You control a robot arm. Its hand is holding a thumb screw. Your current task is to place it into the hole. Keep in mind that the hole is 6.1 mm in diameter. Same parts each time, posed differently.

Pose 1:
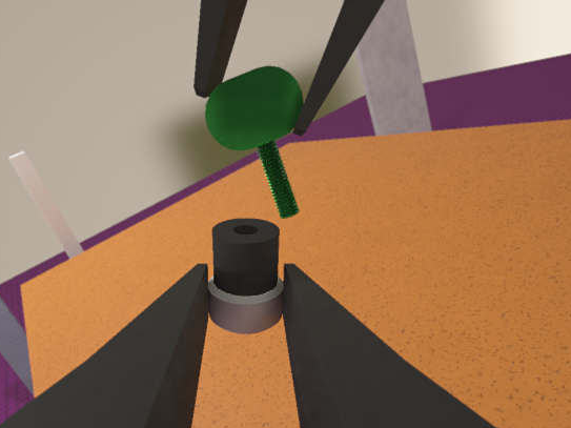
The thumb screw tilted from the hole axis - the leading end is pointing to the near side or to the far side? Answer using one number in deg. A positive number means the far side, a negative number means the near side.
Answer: -4
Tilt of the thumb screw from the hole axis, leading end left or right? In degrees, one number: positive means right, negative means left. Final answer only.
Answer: 21
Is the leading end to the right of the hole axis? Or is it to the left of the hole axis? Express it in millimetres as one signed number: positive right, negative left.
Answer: 10
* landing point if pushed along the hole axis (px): [289, 229]

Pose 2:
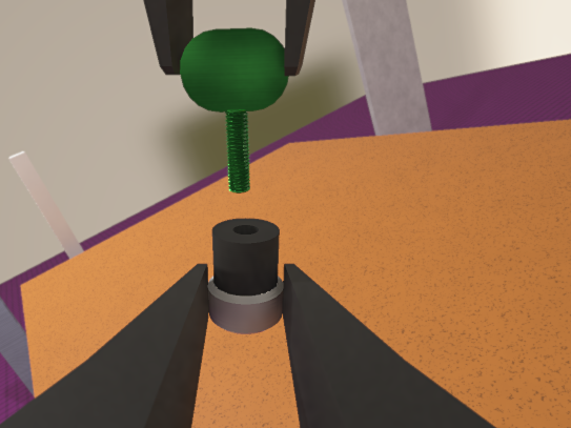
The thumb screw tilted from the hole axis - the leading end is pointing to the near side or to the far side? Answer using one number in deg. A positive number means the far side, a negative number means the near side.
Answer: 5
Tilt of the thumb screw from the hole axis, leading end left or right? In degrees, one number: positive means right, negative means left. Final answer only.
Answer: 2
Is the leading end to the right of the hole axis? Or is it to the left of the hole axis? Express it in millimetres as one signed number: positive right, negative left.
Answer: -1
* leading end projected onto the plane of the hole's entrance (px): [239, 230]

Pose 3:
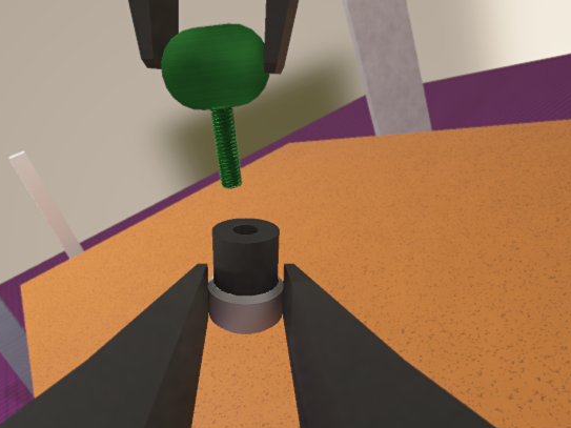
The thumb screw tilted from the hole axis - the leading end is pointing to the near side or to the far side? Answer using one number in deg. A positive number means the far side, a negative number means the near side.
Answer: 7
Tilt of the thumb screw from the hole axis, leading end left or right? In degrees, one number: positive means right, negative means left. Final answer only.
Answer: 6
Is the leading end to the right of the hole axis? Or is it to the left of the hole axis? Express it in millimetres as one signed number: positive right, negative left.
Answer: -3
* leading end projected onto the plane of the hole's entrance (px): [232, 228]
